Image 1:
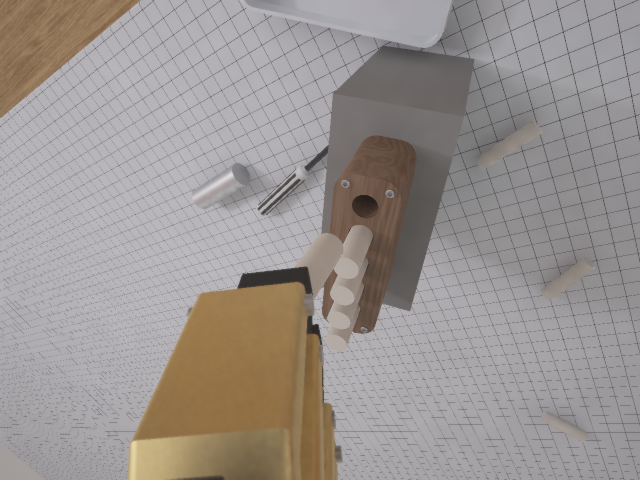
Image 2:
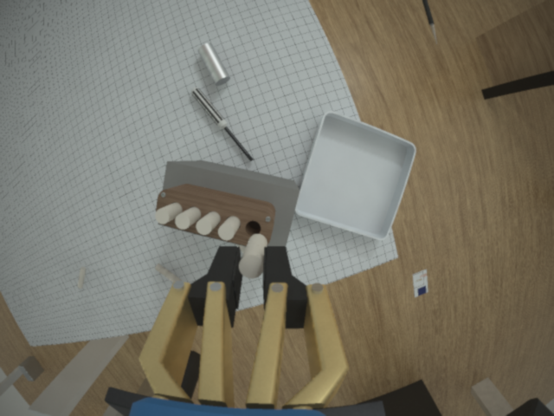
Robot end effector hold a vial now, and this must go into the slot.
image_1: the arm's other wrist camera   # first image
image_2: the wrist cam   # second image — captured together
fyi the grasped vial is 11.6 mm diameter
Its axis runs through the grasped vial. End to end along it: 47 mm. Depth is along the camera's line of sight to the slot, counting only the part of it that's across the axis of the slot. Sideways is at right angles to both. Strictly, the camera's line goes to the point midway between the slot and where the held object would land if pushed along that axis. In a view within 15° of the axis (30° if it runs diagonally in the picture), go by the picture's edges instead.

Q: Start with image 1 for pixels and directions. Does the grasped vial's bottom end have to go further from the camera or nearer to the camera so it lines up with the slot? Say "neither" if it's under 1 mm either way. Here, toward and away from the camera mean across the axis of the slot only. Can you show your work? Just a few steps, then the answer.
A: Image 1: tip at x=330, y=245, slot at x=365, y=206
Image 2: tip at x=257, y=242, slot at x=253, y=228
Let g be the gap along the axis, d the offset away from image 1's camera, and s the offset to the right in image 1
s ≈ -5.6 mm
In image 1 it looks 18.4 mm out along the axis: 0.54 g + 0.84 d + 0.02 s = 18.4
In image 2 it looks 6.2 mm across the axis (right is positive): -1.0 d - 0.1 s = 6.2
Solving: g = 43.1 mm, d = -5.6 mm
Answer: further
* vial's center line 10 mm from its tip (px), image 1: x=319, y=260
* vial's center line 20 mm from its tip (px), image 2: x=255, y=250
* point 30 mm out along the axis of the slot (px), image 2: x=248, y=239
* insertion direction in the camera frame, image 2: [0.03, -0.21, 0.98]
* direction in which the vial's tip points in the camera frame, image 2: [0.00, -0.14, 0.99]
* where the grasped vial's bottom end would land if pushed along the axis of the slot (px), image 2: x=262, y=225
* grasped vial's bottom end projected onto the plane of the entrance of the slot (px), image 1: x=358, y=191
